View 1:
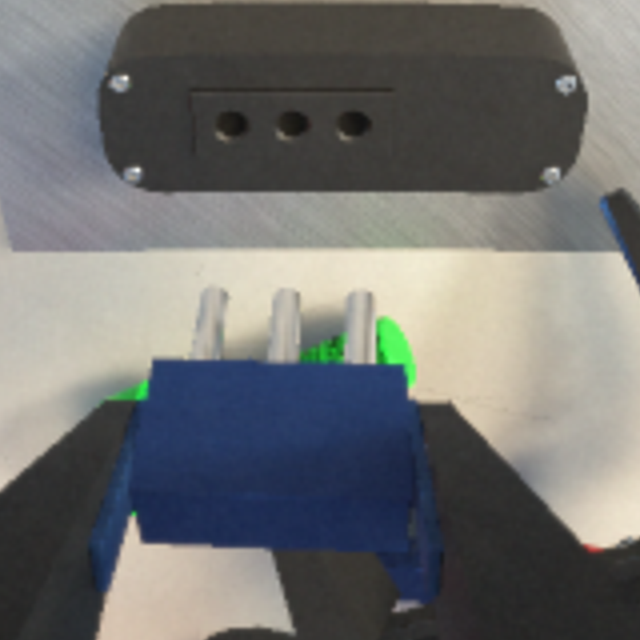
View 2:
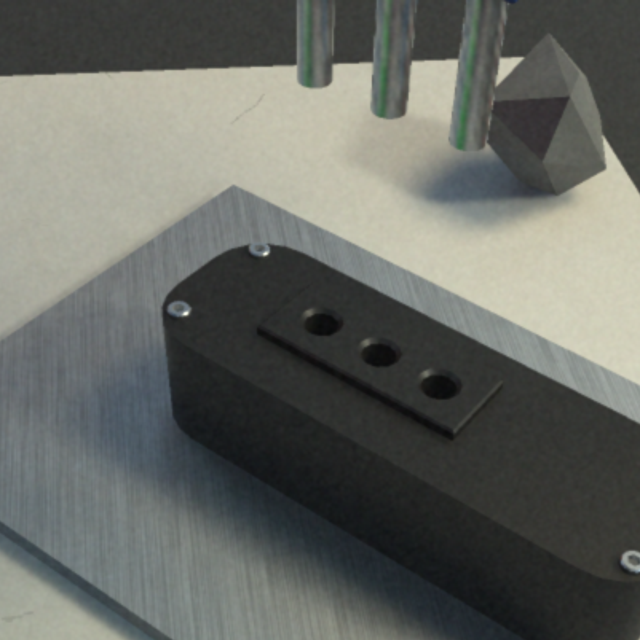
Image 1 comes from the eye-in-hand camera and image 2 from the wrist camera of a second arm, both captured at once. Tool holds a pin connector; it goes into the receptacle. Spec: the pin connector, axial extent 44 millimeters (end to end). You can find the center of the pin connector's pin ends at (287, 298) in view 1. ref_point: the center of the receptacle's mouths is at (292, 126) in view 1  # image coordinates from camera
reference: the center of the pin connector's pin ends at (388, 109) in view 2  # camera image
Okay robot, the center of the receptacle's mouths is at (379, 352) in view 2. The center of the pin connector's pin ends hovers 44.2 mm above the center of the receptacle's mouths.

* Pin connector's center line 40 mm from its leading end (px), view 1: (272, 498)
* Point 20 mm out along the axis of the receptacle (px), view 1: (289, 186)
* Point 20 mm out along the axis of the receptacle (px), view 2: (391, 250)
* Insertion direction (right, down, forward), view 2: [-0.06, 0.59, 0.80]
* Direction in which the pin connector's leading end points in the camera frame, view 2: [-0.04, 0.61, 0.79]
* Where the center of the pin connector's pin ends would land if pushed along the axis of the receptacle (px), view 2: (362, 367)
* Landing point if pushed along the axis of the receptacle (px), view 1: (292, 146)

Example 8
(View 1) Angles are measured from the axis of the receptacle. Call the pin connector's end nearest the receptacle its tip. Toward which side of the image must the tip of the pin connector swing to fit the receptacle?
Left

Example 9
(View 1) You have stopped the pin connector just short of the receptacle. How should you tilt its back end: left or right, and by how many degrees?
Right, 2°

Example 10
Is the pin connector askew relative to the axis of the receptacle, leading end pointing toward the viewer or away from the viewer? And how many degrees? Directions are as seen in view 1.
0 deg

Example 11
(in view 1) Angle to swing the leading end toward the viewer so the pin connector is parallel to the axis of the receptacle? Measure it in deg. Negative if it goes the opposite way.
0

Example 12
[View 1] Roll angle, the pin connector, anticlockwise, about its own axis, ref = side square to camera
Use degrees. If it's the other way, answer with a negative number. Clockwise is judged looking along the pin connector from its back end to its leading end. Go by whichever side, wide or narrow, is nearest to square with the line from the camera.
5

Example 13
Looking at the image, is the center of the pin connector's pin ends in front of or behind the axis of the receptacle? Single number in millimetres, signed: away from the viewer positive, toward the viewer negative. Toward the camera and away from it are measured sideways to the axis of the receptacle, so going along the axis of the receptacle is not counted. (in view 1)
4.8

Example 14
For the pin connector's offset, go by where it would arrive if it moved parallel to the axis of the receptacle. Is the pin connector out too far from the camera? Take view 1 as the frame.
Yes

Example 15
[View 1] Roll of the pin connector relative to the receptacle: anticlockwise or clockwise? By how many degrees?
0 deg

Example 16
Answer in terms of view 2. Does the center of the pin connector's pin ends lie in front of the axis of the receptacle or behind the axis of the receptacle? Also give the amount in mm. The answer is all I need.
In front, 4.2 mm

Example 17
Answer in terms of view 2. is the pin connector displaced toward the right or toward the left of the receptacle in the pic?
toward the left

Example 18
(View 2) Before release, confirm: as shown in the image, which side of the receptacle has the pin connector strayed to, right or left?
Left
